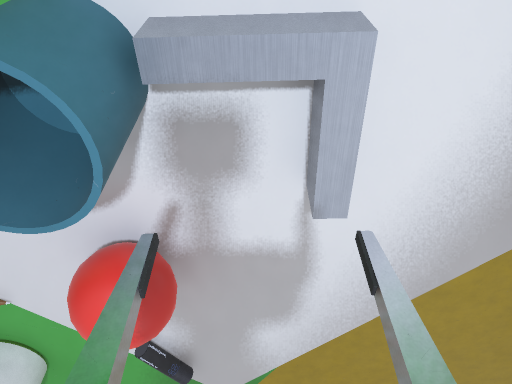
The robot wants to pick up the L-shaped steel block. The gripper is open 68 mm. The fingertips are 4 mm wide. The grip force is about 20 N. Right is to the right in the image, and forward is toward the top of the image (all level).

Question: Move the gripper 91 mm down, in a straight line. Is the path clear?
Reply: No.
